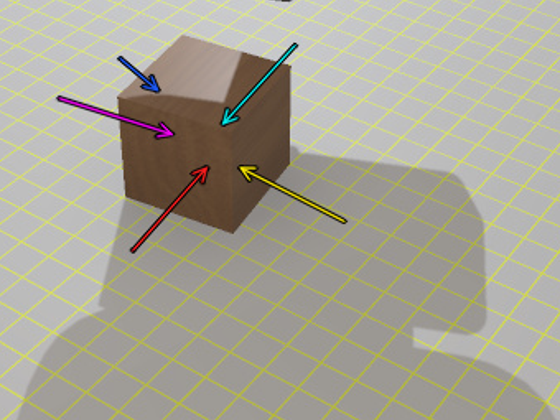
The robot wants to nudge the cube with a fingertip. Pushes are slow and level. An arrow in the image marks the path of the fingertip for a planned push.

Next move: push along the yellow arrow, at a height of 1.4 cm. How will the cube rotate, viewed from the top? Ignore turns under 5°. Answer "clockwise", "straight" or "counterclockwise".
straight
